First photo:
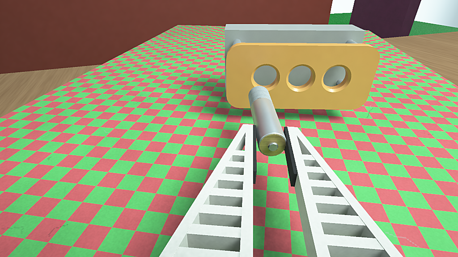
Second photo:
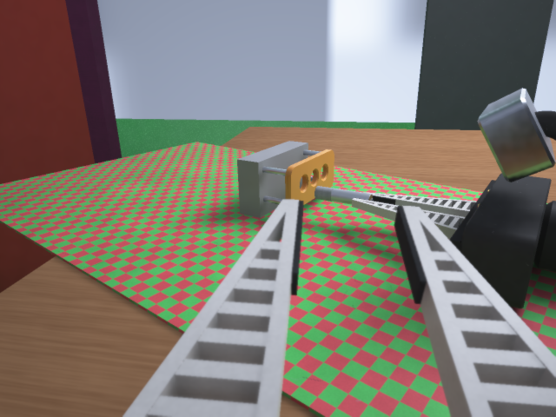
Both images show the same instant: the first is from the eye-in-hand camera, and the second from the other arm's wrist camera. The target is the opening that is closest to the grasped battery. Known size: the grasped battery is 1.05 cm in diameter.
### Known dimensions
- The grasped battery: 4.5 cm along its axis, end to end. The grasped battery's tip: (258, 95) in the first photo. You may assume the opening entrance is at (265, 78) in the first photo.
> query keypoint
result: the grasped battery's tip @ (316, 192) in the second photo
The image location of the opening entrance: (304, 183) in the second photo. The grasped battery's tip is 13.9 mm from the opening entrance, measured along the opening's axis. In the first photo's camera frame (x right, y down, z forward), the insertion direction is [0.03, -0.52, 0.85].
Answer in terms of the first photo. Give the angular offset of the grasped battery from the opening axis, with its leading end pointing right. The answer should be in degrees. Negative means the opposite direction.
-3
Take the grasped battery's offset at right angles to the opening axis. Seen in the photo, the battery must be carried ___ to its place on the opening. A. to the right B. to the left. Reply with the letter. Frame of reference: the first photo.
A
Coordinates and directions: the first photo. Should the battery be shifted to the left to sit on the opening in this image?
No
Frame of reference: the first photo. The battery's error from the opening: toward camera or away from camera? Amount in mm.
Away from camera, 2.9 mm.
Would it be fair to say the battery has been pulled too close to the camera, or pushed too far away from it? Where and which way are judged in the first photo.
pushed
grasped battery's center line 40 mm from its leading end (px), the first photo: (270, 139)
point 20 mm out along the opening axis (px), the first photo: (269, 92)
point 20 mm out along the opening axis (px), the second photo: (326, 187)
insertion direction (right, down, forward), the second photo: [-0.85, -0.17, 0.49]
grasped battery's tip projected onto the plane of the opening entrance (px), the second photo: (301, 189)
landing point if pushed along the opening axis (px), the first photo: (256, 85)
